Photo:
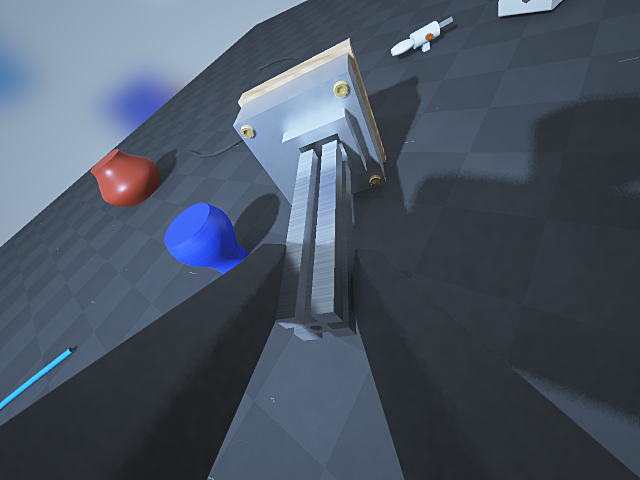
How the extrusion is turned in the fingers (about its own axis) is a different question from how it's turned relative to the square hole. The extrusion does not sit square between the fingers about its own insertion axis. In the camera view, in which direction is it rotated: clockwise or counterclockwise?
Counterclockwise
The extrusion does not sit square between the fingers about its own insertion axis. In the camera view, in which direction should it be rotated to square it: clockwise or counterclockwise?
Clockwise
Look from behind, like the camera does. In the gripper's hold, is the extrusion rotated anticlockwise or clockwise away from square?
It's rotated anticlockwise by 27 degrees.
